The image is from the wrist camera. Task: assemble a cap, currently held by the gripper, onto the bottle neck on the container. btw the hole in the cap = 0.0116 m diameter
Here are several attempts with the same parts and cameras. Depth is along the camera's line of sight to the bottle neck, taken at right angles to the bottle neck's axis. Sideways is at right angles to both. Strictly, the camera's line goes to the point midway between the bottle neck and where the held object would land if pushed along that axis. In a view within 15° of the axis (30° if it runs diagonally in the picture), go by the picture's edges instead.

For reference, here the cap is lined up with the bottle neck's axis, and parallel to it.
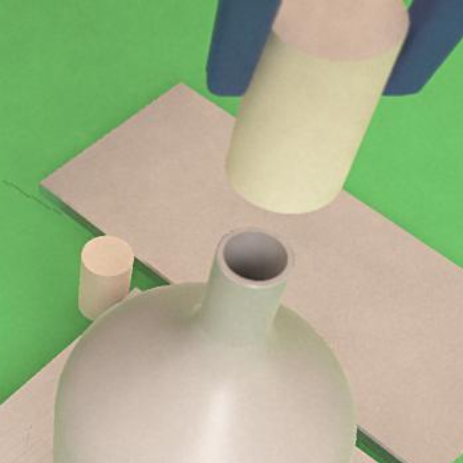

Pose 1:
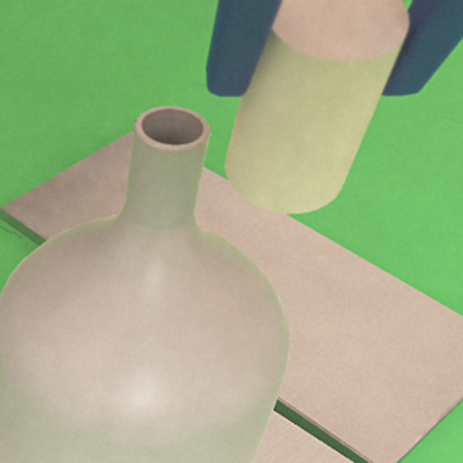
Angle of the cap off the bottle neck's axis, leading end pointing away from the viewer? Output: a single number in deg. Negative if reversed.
9

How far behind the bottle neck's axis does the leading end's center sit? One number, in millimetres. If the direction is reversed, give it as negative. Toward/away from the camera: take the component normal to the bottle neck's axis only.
-17.8
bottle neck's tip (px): (172,126)

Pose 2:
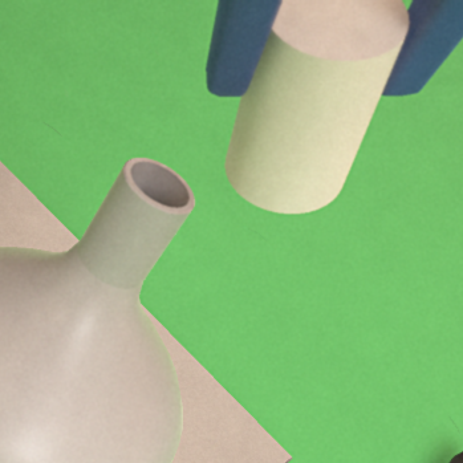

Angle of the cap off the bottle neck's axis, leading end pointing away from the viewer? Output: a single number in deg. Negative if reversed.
20

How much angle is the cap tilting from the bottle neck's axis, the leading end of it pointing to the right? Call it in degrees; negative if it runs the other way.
16

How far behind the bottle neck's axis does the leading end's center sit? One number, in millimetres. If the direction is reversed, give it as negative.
-1.1
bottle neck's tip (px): (160,184)

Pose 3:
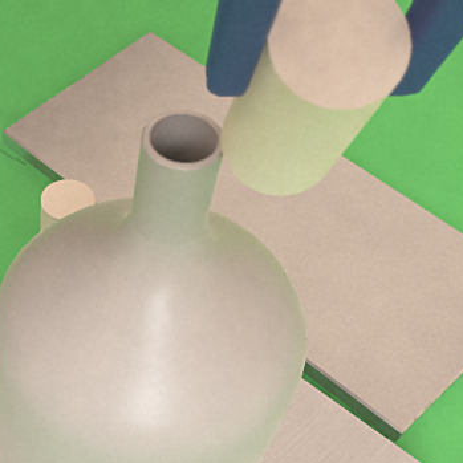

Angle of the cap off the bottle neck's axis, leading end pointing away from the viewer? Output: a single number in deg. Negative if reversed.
20

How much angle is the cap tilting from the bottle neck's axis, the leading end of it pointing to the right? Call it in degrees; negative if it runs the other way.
-7

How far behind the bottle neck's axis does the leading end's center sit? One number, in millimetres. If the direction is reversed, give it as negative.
-0.4
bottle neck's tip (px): (183,138)

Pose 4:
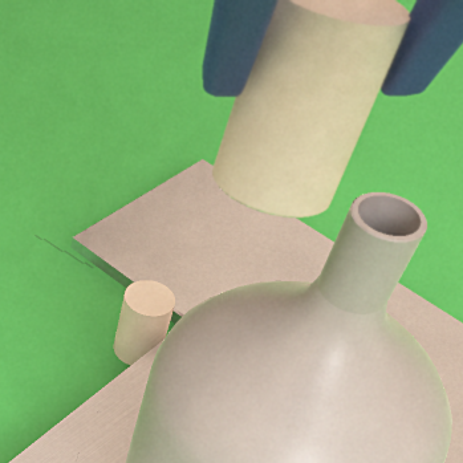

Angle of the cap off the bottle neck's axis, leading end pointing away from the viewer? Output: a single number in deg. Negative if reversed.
-10

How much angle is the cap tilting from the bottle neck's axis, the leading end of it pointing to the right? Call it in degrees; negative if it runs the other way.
0

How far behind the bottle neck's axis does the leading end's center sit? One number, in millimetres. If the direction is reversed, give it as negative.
-22.0
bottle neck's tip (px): (389,215)

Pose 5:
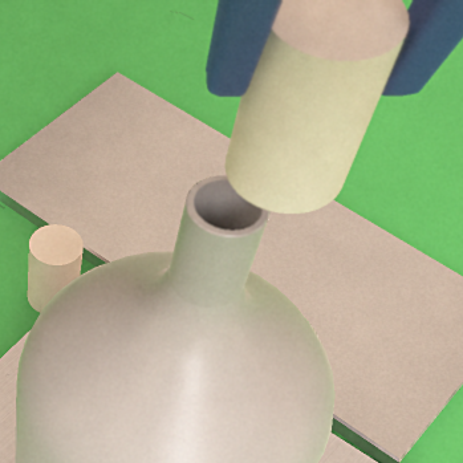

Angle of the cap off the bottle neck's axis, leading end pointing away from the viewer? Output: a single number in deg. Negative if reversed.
2

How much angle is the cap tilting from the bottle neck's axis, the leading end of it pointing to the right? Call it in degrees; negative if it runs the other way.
1
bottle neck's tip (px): (228,204)

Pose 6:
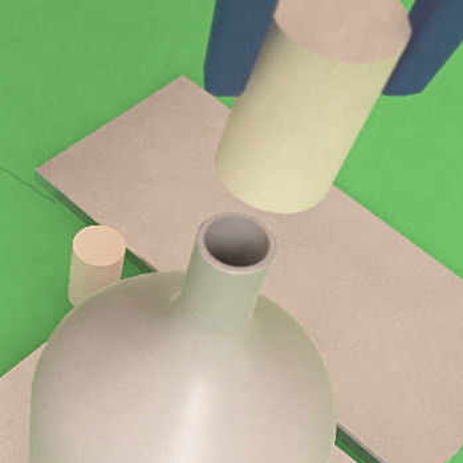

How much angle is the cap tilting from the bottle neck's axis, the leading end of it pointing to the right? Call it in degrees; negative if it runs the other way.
-4

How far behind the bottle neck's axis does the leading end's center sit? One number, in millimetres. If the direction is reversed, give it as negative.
1.2
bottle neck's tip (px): (236,241)
